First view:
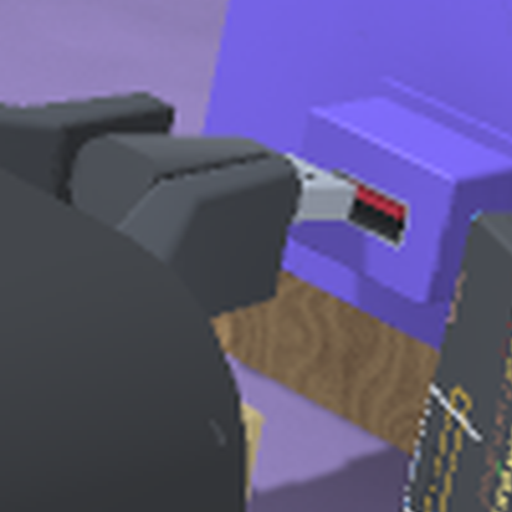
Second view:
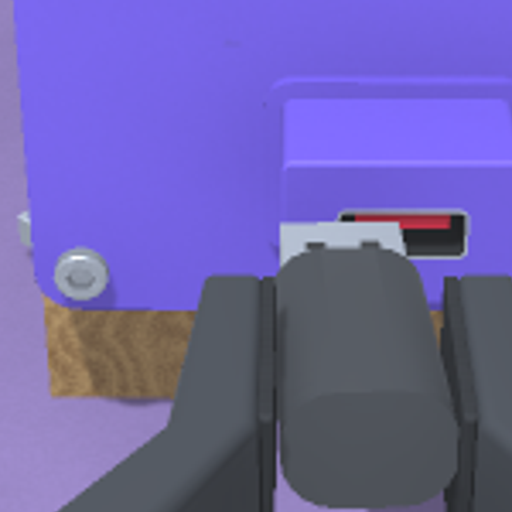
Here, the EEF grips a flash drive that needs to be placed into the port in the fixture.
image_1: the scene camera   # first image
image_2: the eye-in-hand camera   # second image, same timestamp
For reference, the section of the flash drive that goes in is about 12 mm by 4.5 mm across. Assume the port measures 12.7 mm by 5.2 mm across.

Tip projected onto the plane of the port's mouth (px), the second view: (338, 230)
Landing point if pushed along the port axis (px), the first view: (328, 184)
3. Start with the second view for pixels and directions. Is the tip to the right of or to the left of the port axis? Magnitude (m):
Left, 0.0064 m
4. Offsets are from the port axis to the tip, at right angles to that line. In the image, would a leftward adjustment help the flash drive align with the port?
No
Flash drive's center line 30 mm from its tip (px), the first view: (164, 187)
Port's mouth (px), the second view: (402, 234)
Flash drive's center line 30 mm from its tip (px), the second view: (361, 392)
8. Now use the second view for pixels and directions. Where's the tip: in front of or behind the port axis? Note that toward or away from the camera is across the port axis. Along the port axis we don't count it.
In front
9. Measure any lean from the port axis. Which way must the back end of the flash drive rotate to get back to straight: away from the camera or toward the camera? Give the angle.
Away from the camera, 9°
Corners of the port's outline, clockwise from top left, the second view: (340, 212), (466, 213), (463, 256), (339, 256)
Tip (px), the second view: (339, 242)
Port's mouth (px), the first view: (366, 207)
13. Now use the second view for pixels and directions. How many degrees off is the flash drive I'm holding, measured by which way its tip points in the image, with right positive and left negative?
-3°
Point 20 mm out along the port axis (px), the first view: (256, 230)
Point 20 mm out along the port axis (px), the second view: (415, 355)
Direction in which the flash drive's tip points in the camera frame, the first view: [0.66, -0.12, 0.74]
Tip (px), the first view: (317, 186)
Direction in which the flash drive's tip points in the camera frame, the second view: [-0.04, -0.29, 0.96]
